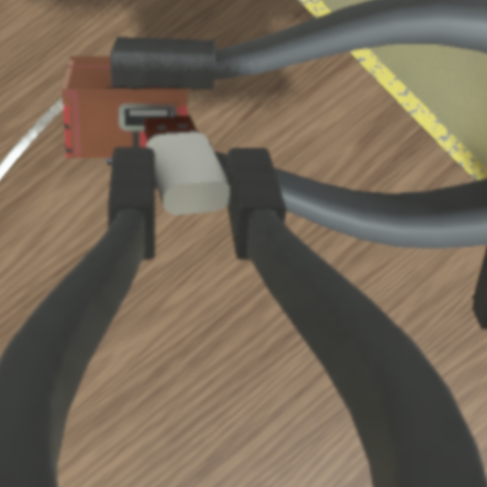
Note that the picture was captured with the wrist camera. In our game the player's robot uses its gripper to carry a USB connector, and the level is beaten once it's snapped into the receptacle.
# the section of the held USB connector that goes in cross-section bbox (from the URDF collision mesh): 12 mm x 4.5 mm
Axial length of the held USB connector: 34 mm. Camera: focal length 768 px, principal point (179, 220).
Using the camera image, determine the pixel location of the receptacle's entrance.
(148, 117)
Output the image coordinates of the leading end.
(167, 123)
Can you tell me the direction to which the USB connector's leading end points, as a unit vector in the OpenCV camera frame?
[-0.20, -0.58, 0.79]
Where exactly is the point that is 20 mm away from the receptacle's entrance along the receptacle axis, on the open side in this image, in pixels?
(147, 151)
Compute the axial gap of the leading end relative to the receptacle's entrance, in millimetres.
3.4 mm
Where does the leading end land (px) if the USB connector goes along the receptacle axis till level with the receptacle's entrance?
(167, 118)
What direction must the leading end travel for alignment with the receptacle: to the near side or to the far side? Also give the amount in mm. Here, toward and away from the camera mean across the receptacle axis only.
Near side, 0.4 mm
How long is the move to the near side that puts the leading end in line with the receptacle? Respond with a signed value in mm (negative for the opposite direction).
0.4
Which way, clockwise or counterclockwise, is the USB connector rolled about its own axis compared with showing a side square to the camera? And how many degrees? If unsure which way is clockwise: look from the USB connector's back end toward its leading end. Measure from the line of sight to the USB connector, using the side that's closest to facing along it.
Clockwise, 21°
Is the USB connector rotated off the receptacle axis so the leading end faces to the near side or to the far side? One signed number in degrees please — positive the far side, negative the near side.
-5
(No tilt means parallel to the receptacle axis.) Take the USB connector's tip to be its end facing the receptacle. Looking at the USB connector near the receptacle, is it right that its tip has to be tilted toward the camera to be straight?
No
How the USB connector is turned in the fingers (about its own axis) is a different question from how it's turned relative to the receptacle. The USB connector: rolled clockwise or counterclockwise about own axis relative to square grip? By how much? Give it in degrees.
0°
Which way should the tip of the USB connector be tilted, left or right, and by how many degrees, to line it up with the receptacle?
Right, 10 degrees
